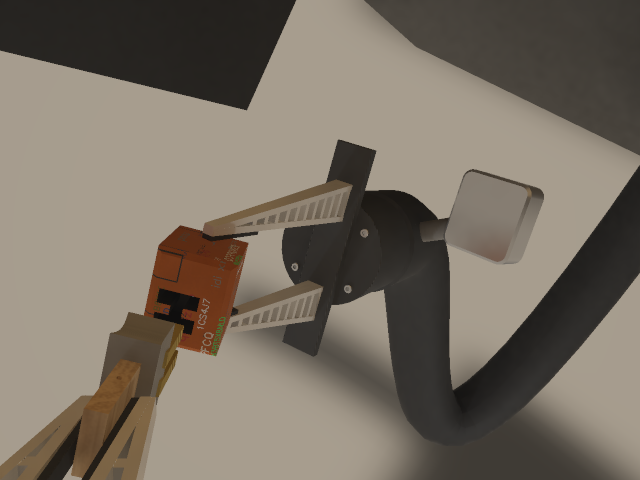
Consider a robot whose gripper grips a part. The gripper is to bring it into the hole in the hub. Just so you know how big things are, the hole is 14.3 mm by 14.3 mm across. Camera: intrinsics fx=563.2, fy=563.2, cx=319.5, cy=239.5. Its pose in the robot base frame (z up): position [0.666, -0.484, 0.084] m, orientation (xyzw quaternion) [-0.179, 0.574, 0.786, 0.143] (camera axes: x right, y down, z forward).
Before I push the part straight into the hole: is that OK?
Yes. It's lined up and straight, so push it straight in.

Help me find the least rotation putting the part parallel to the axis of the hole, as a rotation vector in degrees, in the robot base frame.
[0, 0, 0]

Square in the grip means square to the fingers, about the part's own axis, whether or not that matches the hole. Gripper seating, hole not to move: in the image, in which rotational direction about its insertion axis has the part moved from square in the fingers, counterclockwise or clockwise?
Clockwise

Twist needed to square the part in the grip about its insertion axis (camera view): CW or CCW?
CCW

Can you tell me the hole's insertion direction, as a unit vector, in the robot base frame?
[0.00, 1.00, 0.08]

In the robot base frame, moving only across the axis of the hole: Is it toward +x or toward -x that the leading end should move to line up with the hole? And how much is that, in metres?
0.000 m

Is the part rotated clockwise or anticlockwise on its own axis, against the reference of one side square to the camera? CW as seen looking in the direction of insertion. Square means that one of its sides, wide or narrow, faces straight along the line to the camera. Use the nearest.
Anticlockwise
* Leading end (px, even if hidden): (158, 339)
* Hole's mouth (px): (175, 311)
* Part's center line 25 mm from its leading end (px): (133, 377)
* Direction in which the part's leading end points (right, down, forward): [-0.02, -0.23, 0.97]
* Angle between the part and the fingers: 0.0°
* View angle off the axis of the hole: 24.6°

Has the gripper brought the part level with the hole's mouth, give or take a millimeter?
No
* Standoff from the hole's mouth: 0.024 m
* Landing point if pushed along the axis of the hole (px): (176, 311)
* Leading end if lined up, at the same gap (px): (157, 339)
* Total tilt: 0.0°
